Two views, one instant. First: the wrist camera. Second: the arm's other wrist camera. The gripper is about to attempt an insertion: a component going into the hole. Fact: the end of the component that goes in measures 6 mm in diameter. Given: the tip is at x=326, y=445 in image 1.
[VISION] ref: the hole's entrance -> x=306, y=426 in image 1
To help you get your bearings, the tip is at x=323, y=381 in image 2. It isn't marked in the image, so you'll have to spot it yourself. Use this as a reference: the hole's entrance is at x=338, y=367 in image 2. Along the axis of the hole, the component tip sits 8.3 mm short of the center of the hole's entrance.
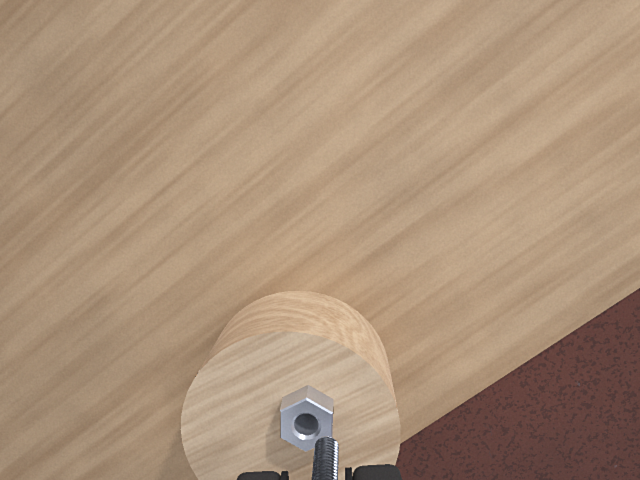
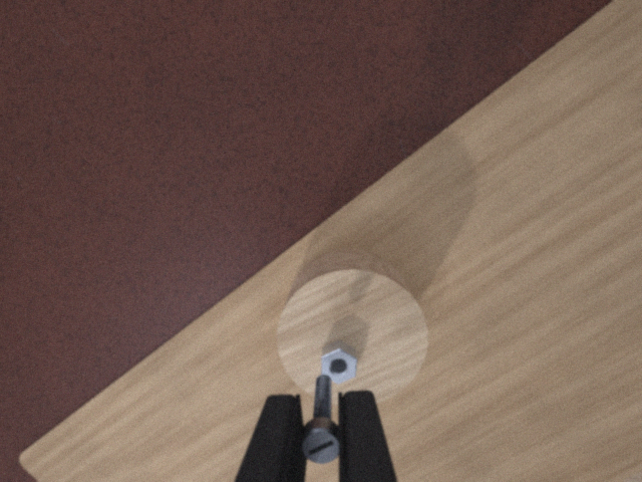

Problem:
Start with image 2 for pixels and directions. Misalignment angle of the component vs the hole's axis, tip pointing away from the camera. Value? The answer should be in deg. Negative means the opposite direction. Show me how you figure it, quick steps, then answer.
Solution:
If it were straight, the component would be seen about 36° from end-on
It's seen about 34° from end-on
Its back end leans 36 - 34 = 2° nearer to the camera, so its tip points further from the camera
=> 2

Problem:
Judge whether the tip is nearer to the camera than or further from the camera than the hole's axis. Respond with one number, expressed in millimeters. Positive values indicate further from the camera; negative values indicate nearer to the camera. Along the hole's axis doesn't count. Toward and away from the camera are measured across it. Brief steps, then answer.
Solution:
Image 2: tip at x=323, y=381, hole at x=338, y=367
Image 1: tip at x=326, y=445, hole at x=306, y=426
Let g be the gap along the axis, d the offset away from image 2's camera, and s the offset to the right in image 2
s ≈ -5.7 mm
In image 2 it looks 4.8 mm out along the axis: 0.56 g + 0.83 d + 0.03 s = 4.8
In image 1 it looks 3.8 mm out along the axis: 0.56 g - 0.83 d + 0.09 s = 3.8
Solving: g = 8.3 mm, d = 0.4 mm
=> 0.4

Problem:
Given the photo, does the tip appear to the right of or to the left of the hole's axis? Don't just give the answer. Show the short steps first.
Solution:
Tip at x=323, y=381, hole at x=338, y=367
Gap along the axis ≈ 8.3 mm
Pushed straight in, it lands at x=324, y=367
Its miss has a component of 14.4 px to the left
Scale that way ≈ 2.55 px/mm
Offset = 14.4 / 2.55 = 5.6 mm
=> Left

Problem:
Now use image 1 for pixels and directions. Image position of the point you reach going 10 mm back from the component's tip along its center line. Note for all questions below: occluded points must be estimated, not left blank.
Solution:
x=325, y=475

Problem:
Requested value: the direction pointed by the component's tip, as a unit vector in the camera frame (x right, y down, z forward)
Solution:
[0.05, -0.27, 0.96]

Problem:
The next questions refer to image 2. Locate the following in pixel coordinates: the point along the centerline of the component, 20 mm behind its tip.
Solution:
x=322, y=420

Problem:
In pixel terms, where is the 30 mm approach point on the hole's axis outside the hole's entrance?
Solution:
x=339, y=426

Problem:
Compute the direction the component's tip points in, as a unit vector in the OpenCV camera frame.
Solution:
[0.04, -0.18, 0.98]

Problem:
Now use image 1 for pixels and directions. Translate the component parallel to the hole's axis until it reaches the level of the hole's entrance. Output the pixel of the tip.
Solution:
x=327, y=425

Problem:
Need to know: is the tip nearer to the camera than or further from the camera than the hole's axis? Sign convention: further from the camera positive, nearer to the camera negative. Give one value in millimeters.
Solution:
-0.7

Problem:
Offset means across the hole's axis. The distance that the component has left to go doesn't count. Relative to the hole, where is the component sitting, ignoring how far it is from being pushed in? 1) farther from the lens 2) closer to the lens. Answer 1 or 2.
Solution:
2
